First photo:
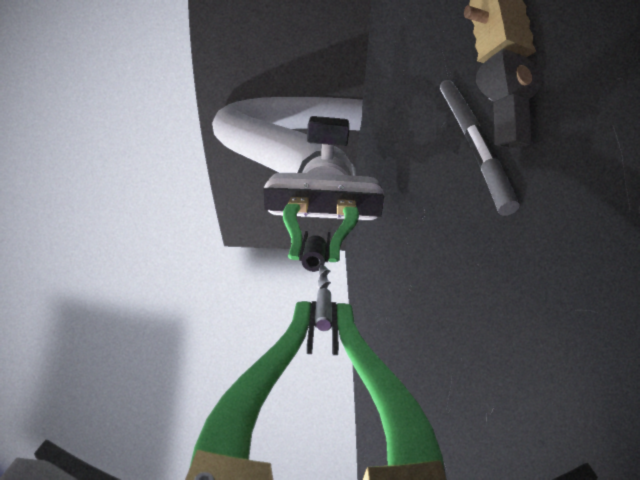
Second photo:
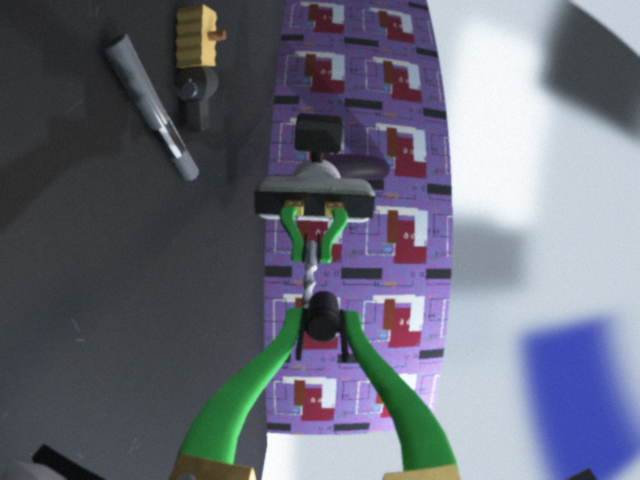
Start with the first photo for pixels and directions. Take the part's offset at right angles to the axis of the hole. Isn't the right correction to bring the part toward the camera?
Yes
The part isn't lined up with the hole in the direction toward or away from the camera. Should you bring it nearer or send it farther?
Nearer
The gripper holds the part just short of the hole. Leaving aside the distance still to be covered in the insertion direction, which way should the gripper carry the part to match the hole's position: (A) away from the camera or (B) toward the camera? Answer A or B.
B
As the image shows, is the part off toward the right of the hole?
Yes
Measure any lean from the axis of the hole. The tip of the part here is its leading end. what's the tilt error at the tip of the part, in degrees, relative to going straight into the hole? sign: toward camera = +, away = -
-14°
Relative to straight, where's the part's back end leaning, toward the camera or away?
It's leaning toward the camera.
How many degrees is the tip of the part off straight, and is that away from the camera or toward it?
14°, away from the camera
